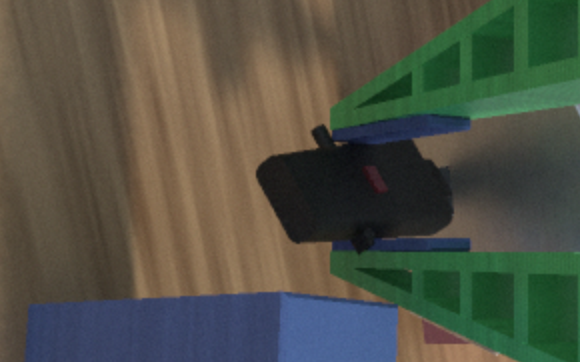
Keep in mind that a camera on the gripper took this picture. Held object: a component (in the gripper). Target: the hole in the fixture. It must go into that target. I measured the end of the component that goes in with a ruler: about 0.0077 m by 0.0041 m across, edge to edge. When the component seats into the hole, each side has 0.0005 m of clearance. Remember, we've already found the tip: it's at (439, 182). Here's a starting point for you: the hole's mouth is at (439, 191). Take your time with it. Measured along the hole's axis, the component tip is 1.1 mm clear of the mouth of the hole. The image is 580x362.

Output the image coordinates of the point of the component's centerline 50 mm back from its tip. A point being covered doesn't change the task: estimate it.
(287, 199)
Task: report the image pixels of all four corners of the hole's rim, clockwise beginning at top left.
(426, 169), (448, 166), (453, 214), (431, 216)
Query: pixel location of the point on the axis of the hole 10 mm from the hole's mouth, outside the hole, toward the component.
(403, 194)
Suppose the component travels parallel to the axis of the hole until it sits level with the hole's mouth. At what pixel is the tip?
(443, 182)
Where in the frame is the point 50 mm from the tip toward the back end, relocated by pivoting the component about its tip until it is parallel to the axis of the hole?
(219, 200)
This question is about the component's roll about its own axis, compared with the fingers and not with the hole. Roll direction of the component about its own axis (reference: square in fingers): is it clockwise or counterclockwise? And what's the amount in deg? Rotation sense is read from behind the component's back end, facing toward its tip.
Counterclockwise, 30°
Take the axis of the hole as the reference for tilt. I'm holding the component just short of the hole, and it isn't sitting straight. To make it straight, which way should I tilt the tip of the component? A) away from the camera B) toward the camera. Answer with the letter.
B
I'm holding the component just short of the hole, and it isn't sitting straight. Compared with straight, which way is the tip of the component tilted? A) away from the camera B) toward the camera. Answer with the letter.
A
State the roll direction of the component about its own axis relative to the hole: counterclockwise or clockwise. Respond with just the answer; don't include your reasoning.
Counterclockwise
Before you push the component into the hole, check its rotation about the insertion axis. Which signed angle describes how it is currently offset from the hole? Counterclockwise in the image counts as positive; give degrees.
+25°
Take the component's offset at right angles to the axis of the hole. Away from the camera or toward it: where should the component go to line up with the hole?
Away from it
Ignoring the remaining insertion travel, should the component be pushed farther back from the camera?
Yes.
